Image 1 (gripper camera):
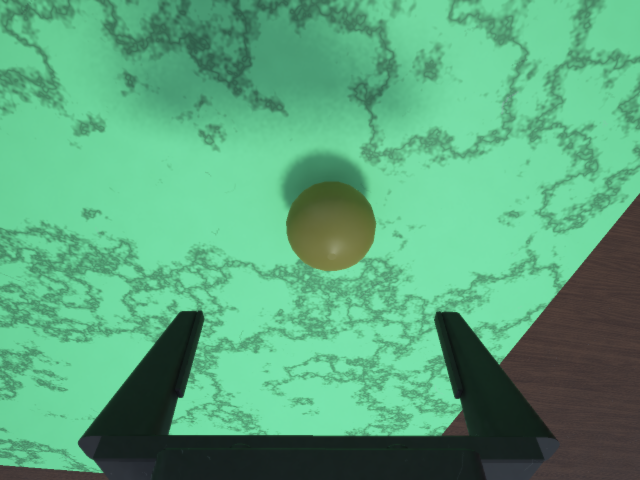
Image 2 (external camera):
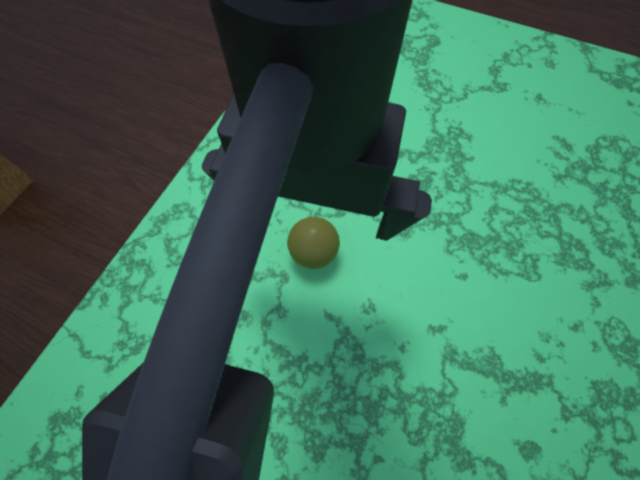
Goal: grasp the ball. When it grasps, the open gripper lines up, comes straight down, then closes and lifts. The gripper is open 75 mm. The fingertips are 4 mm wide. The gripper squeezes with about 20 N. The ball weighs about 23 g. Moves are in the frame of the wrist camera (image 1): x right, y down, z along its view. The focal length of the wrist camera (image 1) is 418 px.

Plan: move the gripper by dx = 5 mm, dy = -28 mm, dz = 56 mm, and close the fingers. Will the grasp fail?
No.
